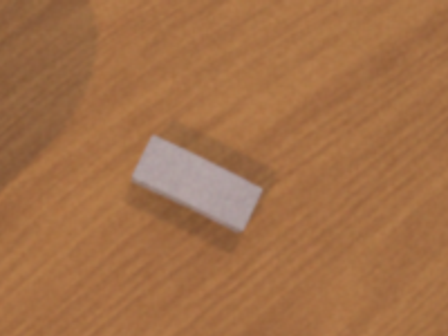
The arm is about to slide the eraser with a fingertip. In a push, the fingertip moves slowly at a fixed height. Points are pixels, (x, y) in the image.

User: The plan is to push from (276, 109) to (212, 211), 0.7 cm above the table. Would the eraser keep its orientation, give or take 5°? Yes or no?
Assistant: No
